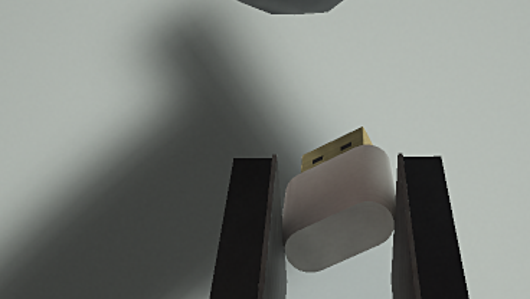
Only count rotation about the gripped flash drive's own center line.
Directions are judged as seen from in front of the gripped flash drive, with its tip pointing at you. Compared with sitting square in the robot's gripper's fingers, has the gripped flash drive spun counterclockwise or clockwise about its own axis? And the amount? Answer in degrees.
27 degrees clockwise
